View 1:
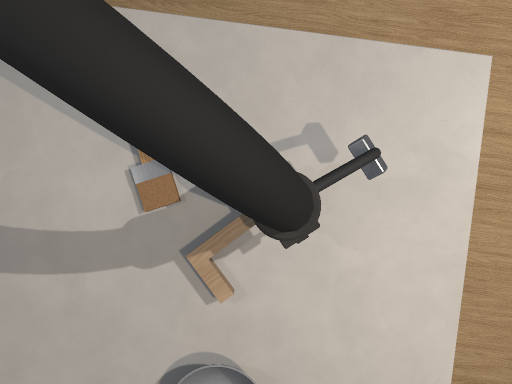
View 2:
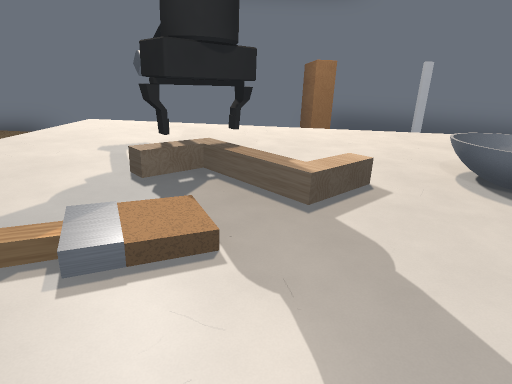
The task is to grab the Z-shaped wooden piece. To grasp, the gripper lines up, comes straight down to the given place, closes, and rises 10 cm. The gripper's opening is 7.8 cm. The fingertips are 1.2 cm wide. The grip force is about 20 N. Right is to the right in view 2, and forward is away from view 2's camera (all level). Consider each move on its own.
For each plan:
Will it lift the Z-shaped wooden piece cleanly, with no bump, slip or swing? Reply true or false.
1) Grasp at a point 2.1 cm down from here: false
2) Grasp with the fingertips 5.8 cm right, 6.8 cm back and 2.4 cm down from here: true
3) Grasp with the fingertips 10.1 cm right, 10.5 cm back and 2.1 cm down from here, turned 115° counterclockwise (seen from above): false
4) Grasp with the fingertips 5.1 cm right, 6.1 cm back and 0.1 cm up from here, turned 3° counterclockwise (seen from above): false
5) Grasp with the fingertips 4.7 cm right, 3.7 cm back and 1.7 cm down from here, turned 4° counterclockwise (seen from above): true
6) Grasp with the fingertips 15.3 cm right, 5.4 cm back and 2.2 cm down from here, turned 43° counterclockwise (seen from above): false
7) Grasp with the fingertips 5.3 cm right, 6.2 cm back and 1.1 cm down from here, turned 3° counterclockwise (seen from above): true
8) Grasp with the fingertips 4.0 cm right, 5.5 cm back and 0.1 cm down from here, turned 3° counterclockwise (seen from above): false
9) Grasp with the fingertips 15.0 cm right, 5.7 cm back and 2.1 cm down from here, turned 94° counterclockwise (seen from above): true
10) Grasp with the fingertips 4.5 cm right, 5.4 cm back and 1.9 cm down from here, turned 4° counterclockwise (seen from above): true
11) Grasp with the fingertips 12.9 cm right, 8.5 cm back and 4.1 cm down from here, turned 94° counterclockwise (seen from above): false
